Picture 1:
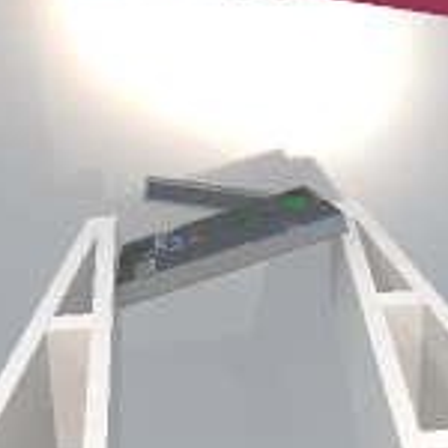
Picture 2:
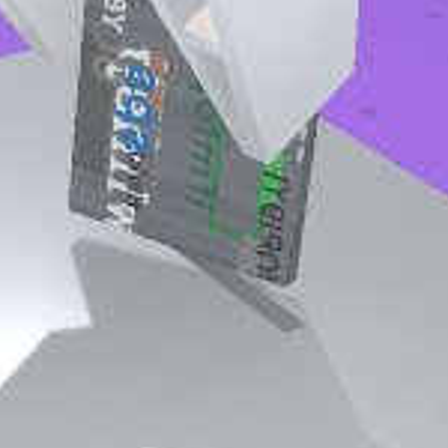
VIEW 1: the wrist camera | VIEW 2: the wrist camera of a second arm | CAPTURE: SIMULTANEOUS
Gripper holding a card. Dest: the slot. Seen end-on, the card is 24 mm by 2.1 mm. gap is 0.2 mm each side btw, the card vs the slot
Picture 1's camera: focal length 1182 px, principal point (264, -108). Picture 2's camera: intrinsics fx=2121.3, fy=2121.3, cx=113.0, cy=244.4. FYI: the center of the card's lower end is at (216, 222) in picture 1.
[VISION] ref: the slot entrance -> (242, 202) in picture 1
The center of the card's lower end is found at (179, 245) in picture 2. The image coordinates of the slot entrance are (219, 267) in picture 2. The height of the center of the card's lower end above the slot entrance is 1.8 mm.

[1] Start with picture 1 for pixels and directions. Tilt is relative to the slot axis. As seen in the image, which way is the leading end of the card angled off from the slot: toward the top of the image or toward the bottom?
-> bottom

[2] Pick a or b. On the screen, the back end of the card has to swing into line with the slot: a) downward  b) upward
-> a

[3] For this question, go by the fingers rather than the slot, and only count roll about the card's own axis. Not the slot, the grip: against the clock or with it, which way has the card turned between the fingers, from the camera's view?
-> against

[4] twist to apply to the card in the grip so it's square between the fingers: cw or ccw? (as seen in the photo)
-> cw
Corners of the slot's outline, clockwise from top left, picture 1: (149, 179), (337, 206), (334, 225), (146, 199)
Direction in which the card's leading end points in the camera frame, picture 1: [-0.09, 0.16, 0.98]
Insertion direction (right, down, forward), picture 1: [-0.07, 0.07, 1.00]

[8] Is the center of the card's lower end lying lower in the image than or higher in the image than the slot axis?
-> Lower
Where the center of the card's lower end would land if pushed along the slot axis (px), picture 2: (179, 261)
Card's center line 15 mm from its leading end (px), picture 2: (195, 100)
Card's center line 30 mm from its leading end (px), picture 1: (231, 256)
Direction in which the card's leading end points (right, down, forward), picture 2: [-0.08, 0.88, 0.46]

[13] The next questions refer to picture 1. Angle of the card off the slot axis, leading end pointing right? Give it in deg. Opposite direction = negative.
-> -1

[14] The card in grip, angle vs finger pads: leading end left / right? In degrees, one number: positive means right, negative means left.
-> -1

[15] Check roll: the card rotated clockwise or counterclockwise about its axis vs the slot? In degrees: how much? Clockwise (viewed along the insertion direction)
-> Counterclockwise, 25°
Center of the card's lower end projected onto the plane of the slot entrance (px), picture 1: (215, 219)
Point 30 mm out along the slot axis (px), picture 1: (257, 259)

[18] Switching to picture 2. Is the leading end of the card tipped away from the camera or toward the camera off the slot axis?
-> Toward

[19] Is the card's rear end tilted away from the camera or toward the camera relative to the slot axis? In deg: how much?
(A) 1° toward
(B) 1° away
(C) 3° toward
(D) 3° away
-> D

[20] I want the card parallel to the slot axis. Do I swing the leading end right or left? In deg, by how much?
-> Right, 5°

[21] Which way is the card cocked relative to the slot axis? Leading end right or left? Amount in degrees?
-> Left, 5°
